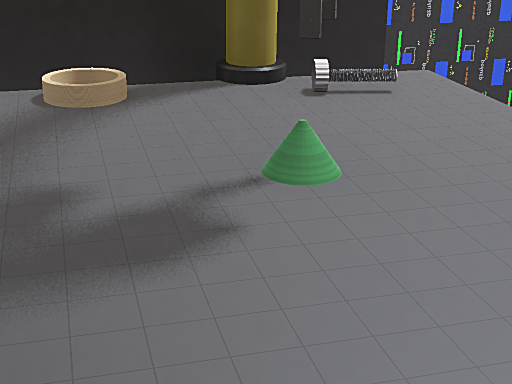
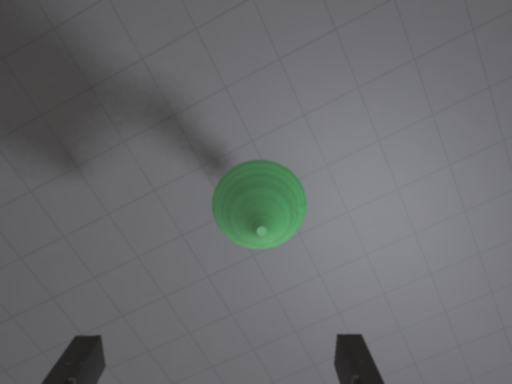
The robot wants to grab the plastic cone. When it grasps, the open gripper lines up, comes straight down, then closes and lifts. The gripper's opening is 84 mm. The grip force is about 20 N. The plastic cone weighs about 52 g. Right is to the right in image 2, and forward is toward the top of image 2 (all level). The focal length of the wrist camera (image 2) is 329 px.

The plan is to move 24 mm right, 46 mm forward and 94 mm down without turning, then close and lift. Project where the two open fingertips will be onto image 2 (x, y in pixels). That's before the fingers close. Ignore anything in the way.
(200, 168) and (340, 168)

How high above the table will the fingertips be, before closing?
28 mm

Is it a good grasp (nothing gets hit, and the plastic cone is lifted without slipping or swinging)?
No

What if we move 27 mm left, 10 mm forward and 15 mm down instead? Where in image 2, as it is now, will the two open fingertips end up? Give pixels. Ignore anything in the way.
(47, 301) and (259, 301)

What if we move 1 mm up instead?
(103, 352) and (335, 350)
